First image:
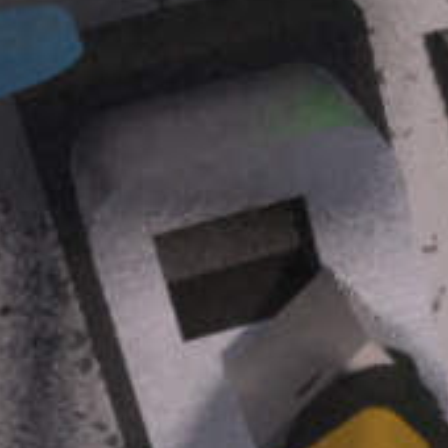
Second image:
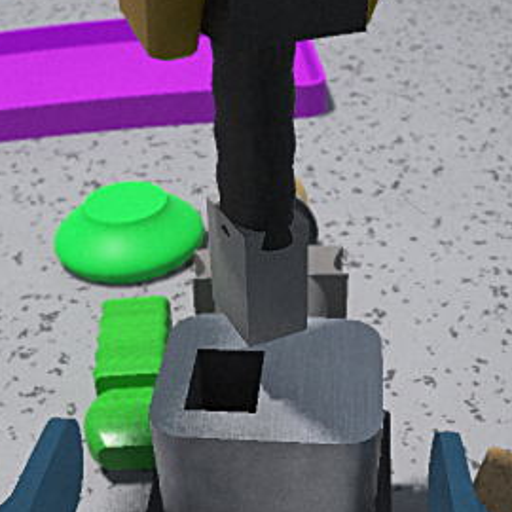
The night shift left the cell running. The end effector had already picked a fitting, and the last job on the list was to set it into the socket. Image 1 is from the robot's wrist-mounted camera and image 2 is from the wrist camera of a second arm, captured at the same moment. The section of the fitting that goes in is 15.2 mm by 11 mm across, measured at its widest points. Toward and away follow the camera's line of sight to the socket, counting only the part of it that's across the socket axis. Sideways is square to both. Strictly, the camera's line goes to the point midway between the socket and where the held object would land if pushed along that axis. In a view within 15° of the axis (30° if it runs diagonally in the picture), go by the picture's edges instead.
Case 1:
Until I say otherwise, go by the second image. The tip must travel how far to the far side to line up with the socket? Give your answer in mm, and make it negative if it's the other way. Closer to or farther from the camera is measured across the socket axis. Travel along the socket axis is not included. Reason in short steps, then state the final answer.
The second image: tip at x=259, y=316, socket at x=225, y=379
The first image: tip at x=311, y=347, socket at x=242, y=269
Let g be the gap along the axis, d the offset away from the second image's camera, and s the offset to the right in the second image
s ≈ 6.5 mm
In the second image it looks 10.6 mm out along the axis: 0.76 g + 0.65 d - 0.02 s = 10.6
In the first image it looks 3.2 mm across the axis (right is positive): 1.0 d - 0.02 s = 3.2
Solving: g = 11.3 mm, d = 3.3 mm
=> -3.3
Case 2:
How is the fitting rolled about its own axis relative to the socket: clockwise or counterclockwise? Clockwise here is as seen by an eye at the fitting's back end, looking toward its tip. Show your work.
Across its tip, its midline runs from x=231, y=324 to x=285, y=308
Matched to the socket, that would run from x=229, y=315 to x=289, y=317
So it's rolled about 31° counterclockwise
=> Counterclockwise
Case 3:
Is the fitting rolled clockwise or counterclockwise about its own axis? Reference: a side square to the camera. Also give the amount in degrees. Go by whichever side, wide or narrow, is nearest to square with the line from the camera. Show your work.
Across its tip, its midline runs from x=231, y=324 to x=285, y=308
Square to the camera, that would run from x=229, y=317 to x=289, y=315
So it's rolled about 24° counterclockwise
=> 24° counterclockwise
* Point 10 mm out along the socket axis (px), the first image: x=257, y=302
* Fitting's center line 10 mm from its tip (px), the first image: x=329, y=384
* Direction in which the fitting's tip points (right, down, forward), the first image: [-0.25, -0.50, 0.83]
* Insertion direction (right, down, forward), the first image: [-0.25, -0.50, 0.83]
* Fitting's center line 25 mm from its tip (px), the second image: x=255, y=190
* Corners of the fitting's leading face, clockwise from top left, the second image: x=215, y=302, x=267, y=287, x=304, y=330, x=249, y=348
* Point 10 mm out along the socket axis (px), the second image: x=222, y=335
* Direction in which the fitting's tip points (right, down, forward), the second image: [0.00, 0.72, 0.69]
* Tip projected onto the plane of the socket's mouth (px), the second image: x=260, y=365
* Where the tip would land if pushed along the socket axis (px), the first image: x=292, y=309
